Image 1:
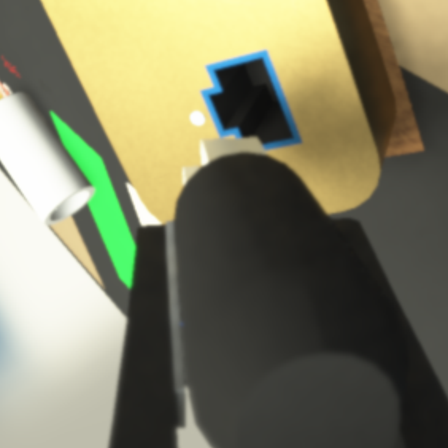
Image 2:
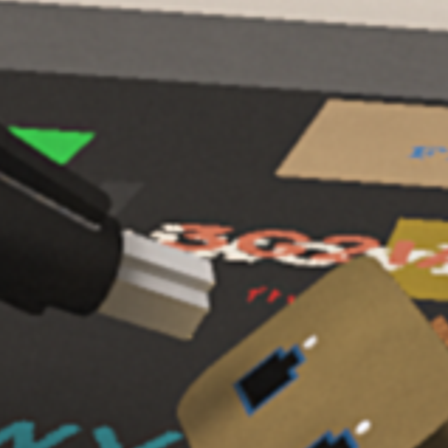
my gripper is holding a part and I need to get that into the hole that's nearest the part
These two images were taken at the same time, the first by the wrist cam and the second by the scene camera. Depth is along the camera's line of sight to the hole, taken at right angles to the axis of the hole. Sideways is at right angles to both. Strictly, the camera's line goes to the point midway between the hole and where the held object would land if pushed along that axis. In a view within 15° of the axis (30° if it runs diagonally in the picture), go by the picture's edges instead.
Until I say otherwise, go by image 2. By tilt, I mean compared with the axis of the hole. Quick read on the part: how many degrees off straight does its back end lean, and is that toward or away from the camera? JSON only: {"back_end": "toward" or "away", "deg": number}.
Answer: {"back_end": "toward", "deg": 7}
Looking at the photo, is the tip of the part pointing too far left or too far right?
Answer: It's pointing too far right.
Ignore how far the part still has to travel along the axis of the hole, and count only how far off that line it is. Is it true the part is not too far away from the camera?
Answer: No
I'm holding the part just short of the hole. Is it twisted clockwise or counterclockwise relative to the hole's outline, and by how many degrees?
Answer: Clockwise, 20 degrees.
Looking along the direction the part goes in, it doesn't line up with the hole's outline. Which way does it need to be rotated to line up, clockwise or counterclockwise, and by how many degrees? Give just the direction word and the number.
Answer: counterclockwise 20
